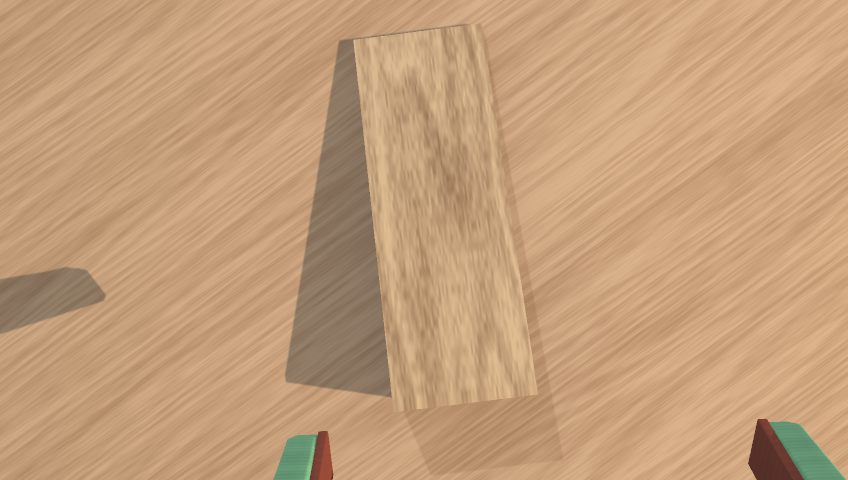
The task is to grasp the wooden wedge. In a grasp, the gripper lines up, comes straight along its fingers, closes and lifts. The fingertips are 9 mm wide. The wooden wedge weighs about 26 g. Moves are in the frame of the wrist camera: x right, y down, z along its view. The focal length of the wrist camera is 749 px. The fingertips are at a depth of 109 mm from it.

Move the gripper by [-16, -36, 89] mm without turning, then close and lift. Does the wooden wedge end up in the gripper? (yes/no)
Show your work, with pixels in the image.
Open fingertips: [311, 219] and [542, 212]
Their height above the table: 9 mm
Way in: clear.
The fingers overlap it by 9 mm from their tips.
Width at the pads: 36 mm
Once gripped, the pads press on it about 5° from head-on.
Weight: about 26 g
Center of mass: [445, 254]
The pads can hold that.
Answer: yes

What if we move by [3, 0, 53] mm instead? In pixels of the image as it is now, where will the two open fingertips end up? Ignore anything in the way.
[377, 382] and [660, 374]

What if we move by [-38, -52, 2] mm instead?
[74, 96] and [484, 81]

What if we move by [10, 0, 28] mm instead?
[403, 409] and [739, 399]

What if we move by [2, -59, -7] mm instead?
[340, 38] and [788, 22]

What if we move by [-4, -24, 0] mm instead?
[300, 287] and [721, 274]
